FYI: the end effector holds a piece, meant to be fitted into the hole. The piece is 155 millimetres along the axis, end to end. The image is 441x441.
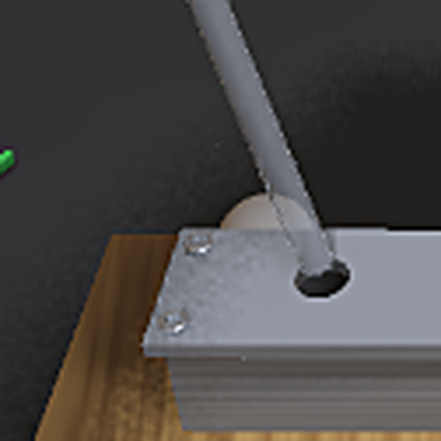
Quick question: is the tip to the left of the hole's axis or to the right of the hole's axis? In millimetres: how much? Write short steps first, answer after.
Tip at x=316, y=263, hole at x=322, y=278
Gap along the axis ≈ 3.5 mm
Pushed straight in, it lands at x=318, y=274
Its miss has a component of 2.8 px to the left
Scale that way ≈ 4.68 px/mm
Offset = 2.8 / 4.68 = 0.6 mm
Final answer: left, 0.6 mm
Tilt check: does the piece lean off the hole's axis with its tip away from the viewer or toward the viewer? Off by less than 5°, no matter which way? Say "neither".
neither
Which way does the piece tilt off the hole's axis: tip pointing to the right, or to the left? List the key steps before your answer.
Tip at x=316, y=263
50 mm back along its center line: x=246, y=93
If it were straight, that would be at x=288, y=92
The difference has a component of 41.8 px to the left
At about 4.98 px/mm, that's 41.8 / 4.98 = 8.4 mm
Its back end leans asin(8.4 / 50) = 10° that way, so its tip points to the right
Final answer: right
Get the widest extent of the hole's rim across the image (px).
56 px
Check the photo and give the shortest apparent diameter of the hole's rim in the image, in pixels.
38 px
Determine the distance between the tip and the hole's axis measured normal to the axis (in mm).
1.5 mm
